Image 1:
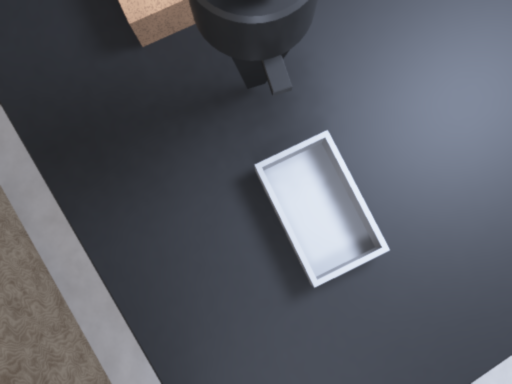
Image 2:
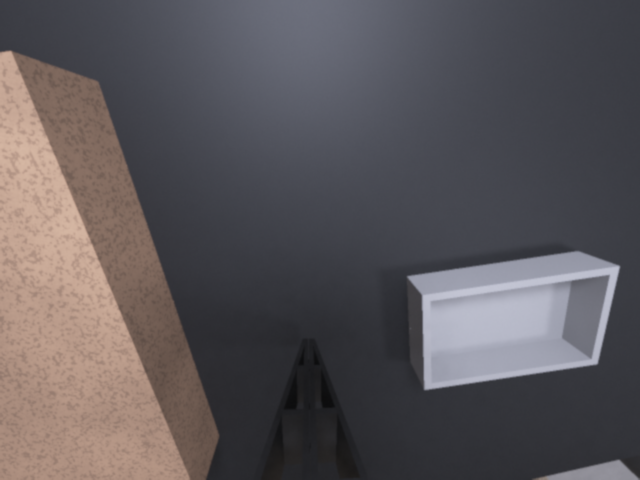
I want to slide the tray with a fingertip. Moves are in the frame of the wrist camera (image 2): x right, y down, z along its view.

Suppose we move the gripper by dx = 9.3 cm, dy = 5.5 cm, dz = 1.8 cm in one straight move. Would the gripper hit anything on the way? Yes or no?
No

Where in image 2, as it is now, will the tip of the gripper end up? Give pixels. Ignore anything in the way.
(456, 424)

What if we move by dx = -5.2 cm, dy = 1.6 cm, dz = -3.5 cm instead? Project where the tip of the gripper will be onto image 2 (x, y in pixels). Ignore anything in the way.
(186, 418)
